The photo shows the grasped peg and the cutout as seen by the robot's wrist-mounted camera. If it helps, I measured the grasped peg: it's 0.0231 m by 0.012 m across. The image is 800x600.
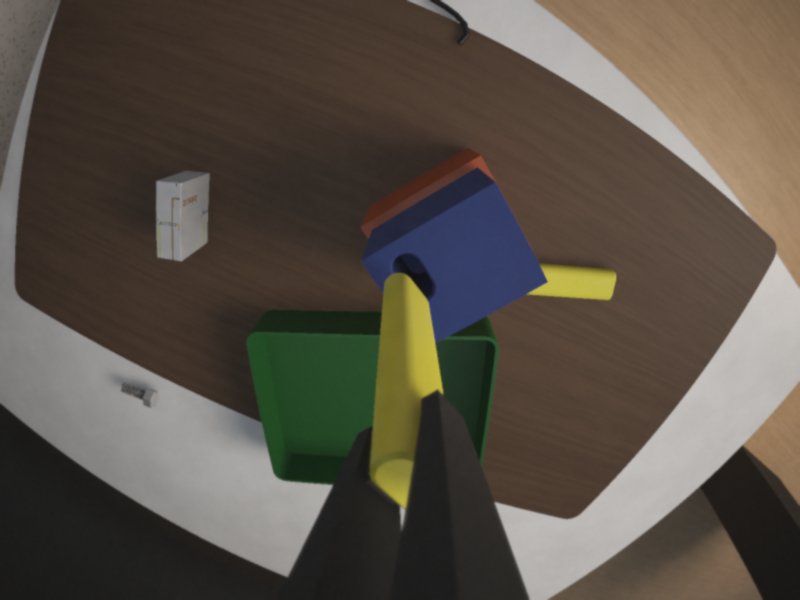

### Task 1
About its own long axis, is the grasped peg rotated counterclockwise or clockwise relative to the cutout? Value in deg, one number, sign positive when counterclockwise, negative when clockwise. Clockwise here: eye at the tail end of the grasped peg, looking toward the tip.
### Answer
+5

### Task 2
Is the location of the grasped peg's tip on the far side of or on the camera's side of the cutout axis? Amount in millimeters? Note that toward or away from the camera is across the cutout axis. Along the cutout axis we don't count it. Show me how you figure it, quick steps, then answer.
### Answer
Tip at [406, 295], cutout at [413, 278]
Gap along the axis ≈ 10.9 mm
Pushed straight in, it lands at [407, 285]
Its miss has a component of 7.8 px away from the camera
Scale that way ≈ 2.11 px/mm
Offset = 7.8 / 2.11 = 3.7 mm
So: 3.7 mm to the far side

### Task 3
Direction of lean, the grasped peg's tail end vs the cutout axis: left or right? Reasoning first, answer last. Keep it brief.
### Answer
Tip at [406, 295]
50 mm back along its center line: [409, 353]
If it were straight, that would be at [404, 357]
The difference has a component of 5.1 px right
At about 3.15 px/mm, that's 5.1 / 3.15 = 1.6 mm
Its tail end leans asin(1.6 / 50) = 2° that way, so its tip points left
So: right

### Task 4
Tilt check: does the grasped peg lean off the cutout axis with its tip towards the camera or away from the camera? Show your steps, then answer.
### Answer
If it were straight, the grasped peg would be seen about 23° from end-on
It's seen about 22° from end-on
Its tail end leans 23 - 22 = 1° towards the camera, so its tip points away from the camera
So: away

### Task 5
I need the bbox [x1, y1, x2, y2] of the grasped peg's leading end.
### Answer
[387, 274, 425, 315]

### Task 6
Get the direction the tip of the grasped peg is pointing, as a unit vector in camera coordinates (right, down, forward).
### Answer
[0.00, -0.38, 0.93]
